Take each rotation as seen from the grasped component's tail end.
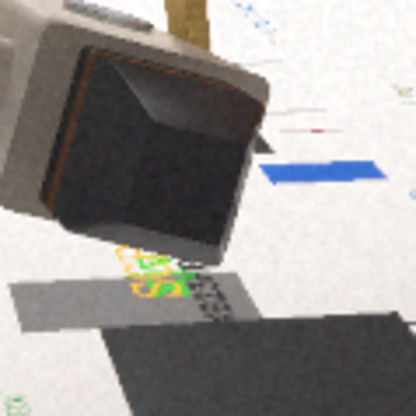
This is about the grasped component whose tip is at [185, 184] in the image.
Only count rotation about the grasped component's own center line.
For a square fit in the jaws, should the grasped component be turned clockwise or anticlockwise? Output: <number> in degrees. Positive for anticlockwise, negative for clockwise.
-17
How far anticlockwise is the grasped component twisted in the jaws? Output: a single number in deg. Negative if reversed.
+17
